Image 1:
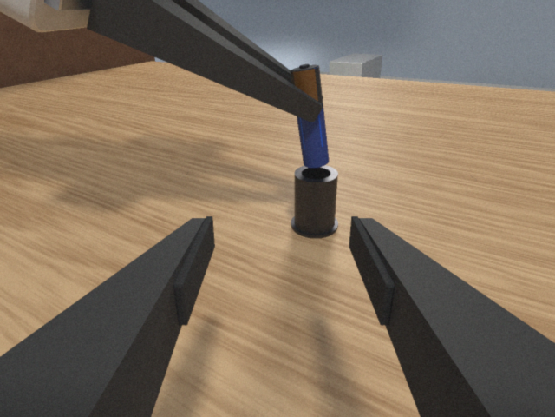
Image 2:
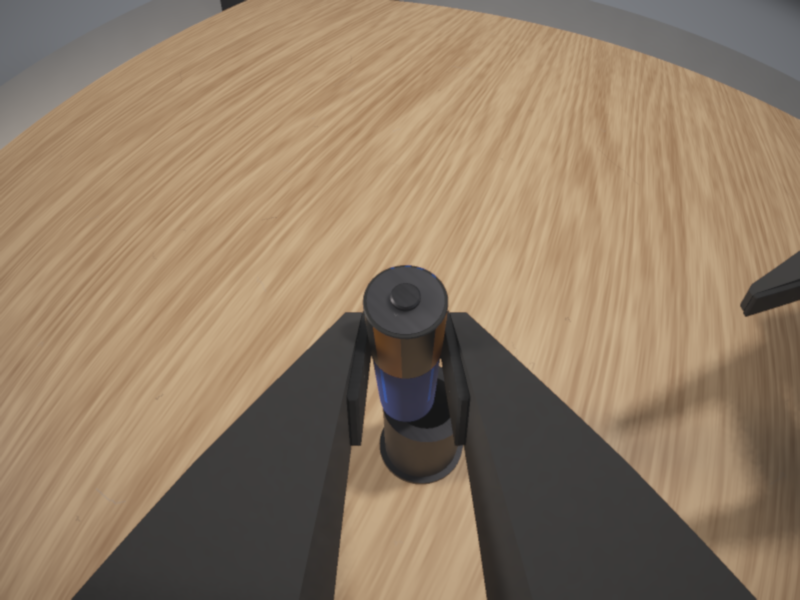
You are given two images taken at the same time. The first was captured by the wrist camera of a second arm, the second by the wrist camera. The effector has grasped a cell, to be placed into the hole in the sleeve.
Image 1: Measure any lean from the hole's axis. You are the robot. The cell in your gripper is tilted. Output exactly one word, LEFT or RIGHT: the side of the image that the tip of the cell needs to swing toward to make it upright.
LEFT
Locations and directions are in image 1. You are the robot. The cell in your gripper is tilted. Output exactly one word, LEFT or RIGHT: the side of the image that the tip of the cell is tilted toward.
RIGHT
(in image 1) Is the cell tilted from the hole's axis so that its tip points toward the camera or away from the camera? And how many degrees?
Toward, 1°
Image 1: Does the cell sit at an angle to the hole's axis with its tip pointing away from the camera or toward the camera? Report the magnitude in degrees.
Toward, 1°
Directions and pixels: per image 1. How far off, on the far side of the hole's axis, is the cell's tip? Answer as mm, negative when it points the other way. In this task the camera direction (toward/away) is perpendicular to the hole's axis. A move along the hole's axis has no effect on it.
+5.2
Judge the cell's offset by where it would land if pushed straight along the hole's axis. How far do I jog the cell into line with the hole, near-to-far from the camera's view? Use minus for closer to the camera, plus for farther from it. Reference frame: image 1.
-5.2 mm
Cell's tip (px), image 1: (316, 163)
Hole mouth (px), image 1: (316, 172)
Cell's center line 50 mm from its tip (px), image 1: (304, 67)
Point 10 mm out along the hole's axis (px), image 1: (316, 155)
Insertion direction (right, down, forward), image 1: [0.03, 0.86, 0.51]
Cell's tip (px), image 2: (406, 395)
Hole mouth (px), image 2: (426, 401)
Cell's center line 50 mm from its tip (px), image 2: (405, 299)
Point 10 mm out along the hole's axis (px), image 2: (427, 384)
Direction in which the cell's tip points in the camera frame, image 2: [0.02, 0.51, 0.86]
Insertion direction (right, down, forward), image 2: [0.00, 0.63, 0.78]
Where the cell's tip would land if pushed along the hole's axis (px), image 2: (406, 401)
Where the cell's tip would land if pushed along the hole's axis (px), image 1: (316, 169)
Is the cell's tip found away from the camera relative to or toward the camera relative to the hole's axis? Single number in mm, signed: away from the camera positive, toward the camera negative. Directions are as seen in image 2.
-0.5
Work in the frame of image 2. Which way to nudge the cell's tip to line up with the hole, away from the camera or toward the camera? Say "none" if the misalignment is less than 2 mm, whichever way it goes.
none
